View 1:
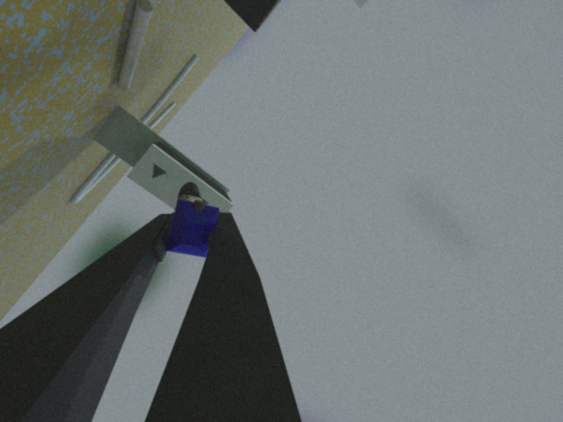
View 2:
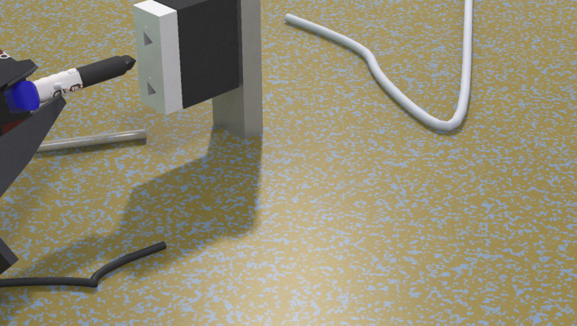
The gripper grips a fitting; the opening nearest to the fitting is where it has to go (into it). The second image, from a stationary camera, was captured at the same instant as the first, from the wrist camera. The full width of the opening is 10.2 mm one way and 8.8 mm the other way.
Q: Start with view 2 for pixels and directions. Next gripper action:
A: Twist the fitting 24° clockwise, as seen from its back end. Shift the fitting 9.3 mm up in the image and 6.6 mm towards the camera. Then guide it straight in.
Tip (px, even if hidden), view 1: x=188, y=193
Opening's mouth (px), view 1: x=200, y=202
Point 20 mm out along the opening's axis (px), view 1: x=201, y=209
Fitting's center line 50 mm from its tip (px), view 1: x=190, y=212
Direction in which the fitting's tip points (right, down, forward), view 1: [-0.30, -0.24, 0.92]
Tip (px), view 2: x=132, y=61
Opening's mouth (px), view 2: x=146, y=39
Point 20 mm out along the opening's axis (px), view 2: x=119, y=49
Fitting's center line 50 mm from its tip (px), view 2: x=62, y=84
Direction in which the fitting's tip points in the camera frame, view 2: [0.73, -0.32, 0.61]
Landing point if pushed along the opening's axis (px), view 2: x=146, y=56
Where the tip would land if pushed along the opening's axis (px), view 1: x=188, y=190
